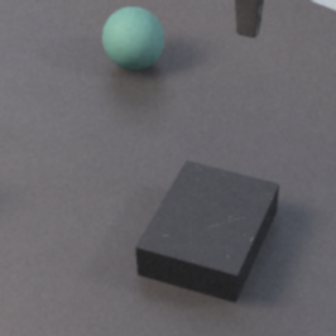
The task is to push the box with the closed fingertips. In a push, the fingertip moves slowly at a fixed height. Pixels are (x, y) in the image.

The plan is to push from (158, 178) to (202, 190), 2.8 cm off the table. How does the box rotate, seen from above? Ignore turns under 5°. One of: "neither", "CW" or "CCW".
CW
